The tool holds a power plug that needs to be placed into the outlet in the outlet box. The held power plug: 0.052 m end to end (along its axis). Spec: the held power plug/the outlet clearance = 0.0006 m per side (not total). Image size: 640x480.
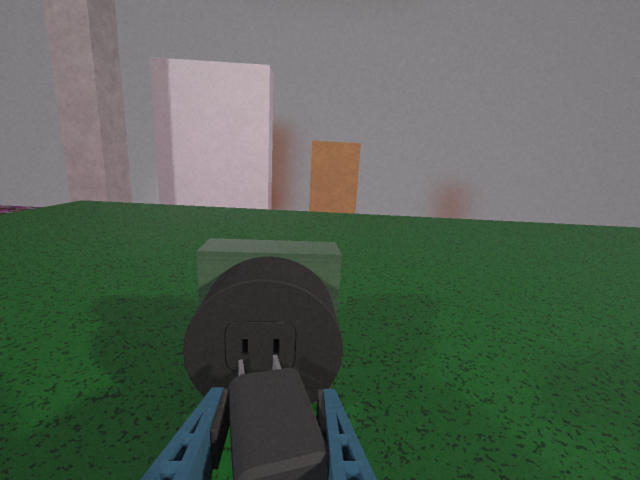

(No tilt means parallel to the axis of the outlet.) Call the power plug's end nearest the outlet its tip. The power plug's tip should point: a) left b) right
b
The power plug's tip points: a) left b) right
a
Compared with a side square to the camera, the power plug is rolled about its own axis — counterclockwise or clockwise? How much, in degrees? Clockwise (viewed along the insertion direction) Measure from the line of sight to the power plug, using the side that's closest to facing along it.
Clockwise, 10 degrees
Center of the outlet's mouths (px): (260, 347)
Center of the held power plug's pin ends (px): (257, 364)
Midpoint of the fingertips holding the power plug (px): (273, 406)
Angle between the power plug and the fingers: 15 degrees
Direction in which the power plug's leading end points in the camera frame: [-0.30, -0.26, 0.92]
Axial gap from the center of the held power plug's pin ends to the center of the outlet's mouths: 1.1 cm
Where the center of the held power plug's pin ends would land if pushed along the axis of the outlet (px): (260, 347)
